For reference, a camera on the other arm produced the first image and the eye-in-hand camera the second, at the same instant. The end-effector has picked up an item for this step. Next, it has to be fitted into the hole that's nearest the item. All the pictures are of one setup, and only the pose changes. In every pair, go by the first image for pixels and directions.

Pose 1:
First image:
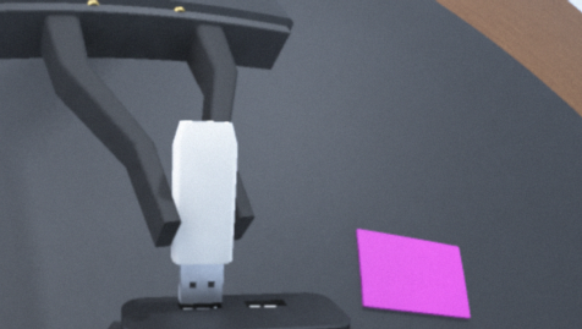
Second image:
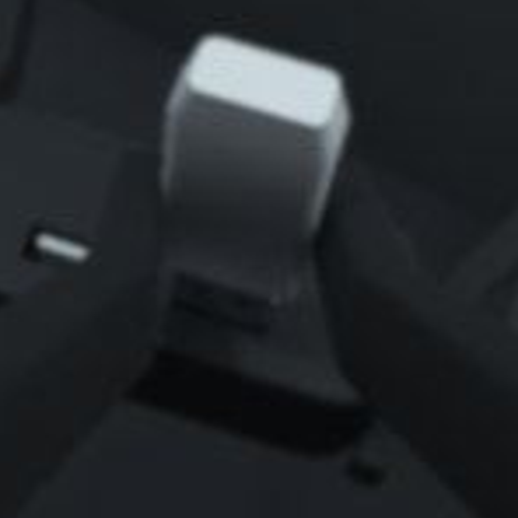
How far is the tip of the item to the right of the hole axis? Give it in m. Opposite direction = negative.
0.0000
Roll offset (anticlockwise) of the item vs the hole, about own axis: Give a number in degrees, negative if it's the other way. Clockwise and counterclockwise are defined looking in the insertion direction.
0
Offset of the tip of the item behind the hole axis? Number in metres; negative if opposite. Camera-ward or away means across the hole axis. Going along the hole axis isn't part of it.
0.0000
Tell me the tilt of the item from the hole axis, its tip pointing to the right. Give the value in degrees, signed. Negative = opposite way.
0

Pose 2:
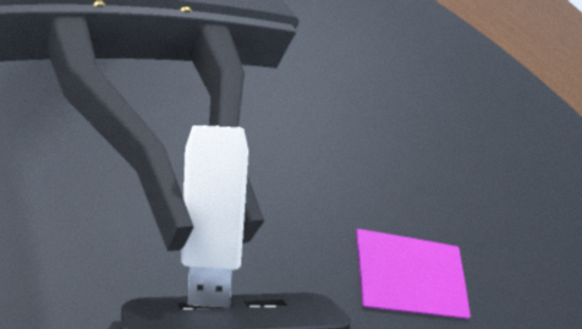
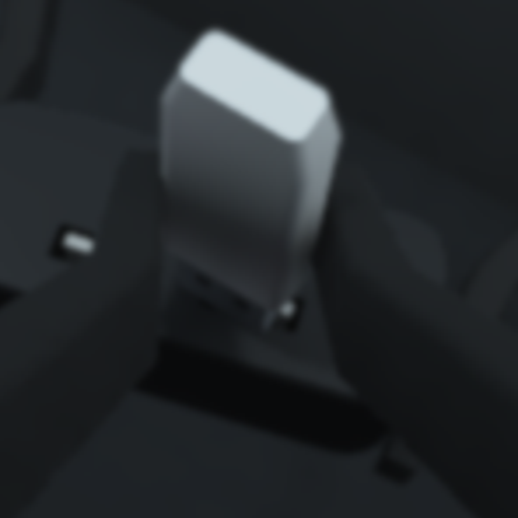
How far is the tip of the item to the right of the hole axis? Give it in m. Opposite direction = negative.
+0.0027
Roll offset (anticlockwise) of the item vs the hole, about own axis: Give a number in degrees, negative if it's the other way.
-15
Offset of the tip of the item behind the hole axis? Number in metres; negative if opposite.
+0.0007
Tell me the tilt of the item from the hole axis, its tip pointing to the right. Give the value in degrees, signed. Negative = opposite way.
-1

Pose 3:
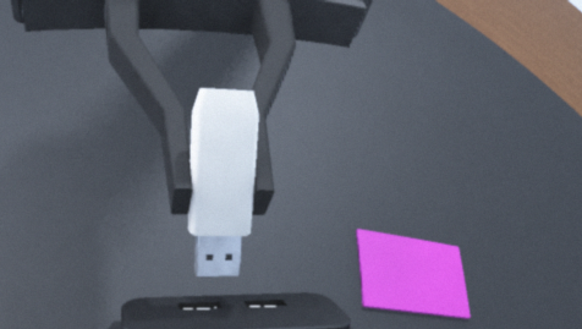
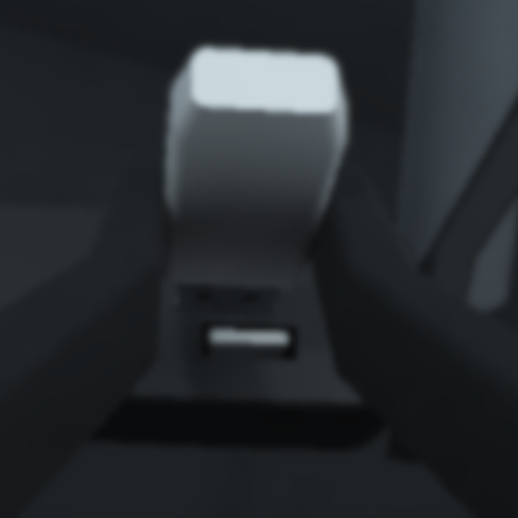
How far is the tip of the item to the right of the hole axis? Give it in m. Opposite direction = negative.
+0.0044
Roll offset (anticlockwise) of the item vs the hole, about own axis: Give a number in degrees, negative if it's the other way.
-1
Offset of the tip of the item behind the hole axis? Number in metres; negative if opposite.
-0.0011
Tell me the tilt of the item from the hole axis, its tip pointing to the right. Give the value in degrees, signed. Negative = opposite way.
-1
